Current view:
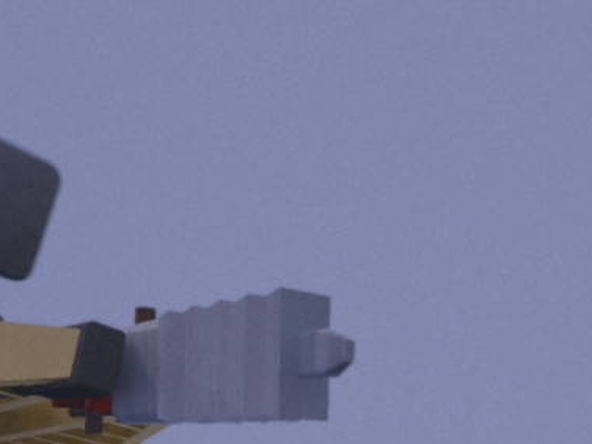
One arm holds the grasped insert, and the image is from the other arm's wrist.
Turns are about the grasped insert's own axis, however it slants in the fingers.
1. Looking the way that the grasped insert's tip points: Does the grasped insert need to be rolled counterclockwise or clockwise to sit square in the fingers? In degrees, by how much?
Counterclockwise, 12 deg
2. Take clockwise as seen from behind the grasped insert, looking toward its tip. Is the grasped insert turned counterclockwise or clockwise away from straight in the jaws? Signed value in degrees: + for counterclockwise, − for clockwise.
-12
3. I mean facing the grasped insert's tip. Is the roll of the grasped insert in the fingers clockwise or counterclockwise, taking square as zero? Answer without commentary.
Counterclockwise
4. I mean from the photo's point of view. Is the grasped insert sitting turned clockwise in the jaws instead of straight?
No
